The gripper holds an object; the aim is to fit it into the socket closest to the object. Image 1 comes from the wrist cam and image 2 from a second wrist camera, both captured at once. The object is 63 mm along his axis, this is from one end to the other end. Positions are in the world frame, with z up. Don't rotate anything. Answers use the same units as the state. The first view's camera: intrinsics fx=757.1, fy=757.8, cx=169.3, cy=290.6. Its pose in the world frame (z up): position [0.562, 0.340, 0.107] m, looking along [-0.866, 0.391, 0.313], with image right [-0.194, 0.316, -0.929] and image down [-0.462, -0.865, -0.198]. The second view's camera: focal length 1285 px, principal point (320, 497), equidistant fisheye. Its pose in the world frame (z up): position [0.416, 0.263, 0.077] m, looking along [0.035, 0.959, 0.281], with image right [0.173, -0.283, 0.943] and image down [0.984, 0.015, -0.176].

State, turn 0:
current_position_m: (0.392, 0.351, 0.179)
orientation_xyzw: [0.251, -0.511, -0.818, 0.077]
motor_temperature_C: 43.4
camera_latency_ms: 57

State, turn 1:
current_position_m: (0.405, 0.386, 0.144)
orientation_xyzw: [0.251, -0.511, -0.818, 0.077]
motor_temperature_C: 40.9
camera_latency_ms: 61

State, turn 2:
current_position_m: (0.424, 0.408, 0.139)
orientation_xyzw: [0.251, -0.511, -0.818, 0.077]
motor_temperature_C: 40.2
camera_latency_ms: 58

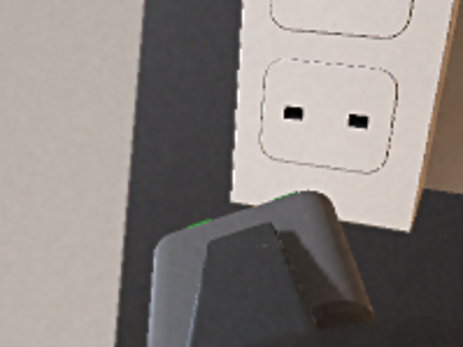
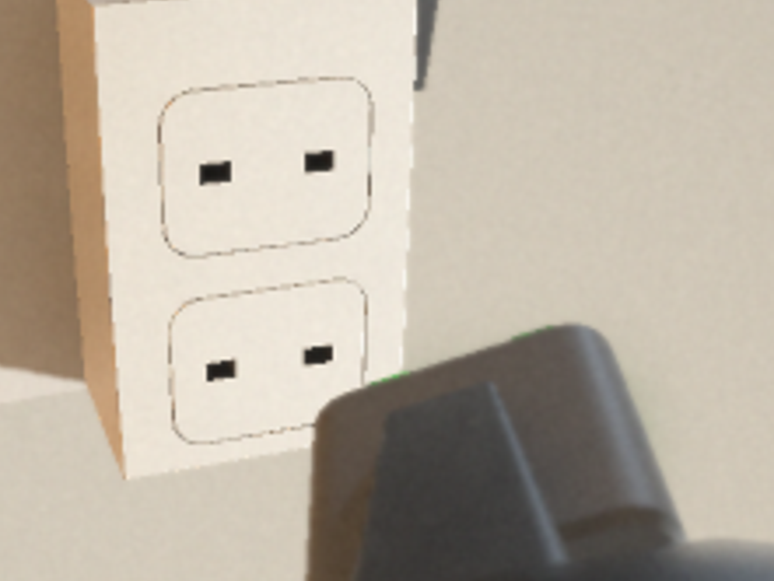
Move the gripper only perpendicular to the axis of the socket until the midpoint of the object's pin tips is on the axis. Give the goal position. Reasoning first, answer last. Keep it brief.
Now at (0.424, 0.408, 0.139)
Move by (-0.001, -0.001, -0.002)
x: 0.424 - 0.001 = 0.423
y: 0.408 - 0.001 = 0.407
z: 0.139 - 0.002 = 0.137
Answer: (0.423, 0.407, 0.137)

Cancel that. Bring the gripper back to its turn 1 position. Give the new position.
(0.405, 0.386, 0.144)

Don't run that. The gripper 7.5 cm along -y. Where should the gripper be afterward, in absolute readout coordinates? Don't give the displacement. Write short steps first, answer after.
Now at (0.424, 0.408, 0.139)
Move by (0.000, -0.075, 0.000)
x: 0.424 + 0.000 = 0.424
y: 0.408 - 0.075 = 0.333
z: 0.139 + 0.000 = 0.139
Answer: (0.424, 0.333, 0.139)
